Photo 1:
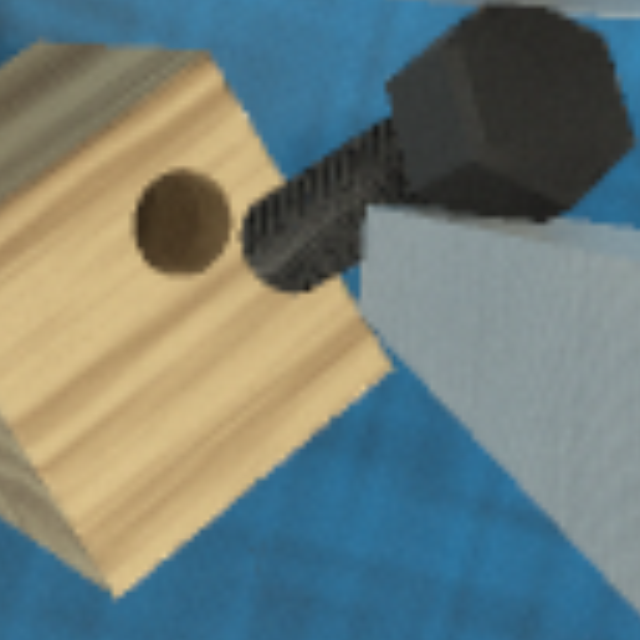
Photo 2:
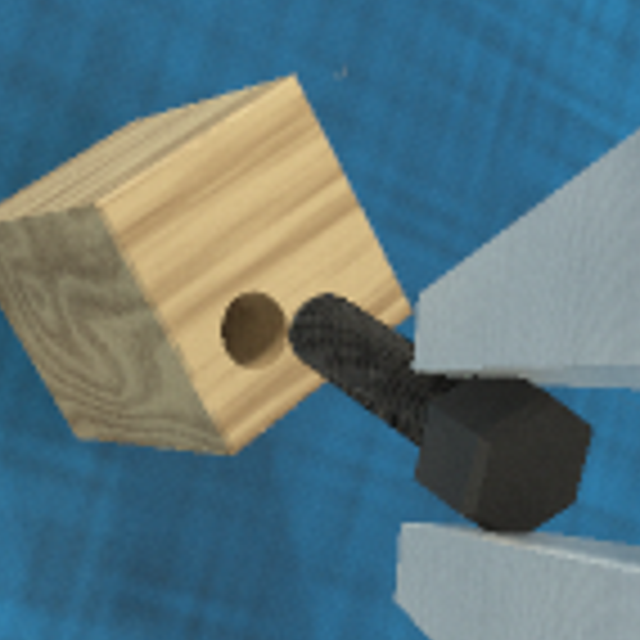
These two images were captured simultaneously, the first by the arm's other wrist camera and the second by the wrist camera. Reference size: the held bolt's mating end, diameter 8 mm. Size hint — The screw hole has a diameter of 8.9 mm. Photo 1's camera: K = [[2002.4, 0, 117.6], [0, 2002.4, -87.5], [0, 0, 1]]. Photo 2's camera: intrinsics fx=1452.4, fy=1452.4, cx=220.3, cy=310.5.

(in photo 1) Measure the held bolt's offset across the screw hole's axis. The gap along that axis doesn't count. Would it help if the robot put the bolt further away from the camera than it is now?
No
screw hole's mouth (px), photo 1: (183, 223)
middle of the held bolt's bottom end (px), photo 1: (284, 244)
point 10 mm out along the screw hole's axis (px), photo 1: (237, 236)
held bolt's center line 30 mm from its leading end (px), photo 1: (503, 117)
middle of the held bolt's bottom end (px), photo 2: (319, 327)
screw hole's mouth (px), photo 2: (254, 330)
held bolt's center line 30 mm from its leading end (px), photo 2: (497, 449)
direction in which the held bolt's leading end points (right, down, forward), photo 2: [-0.46, -0.34, 0.82]
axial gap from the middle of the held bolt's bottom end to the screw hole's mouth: 14.9 mm
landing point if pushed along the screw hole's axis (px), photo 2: (243, 329)
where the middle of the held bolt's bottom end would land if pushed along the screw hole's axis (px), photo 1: (200, 224)
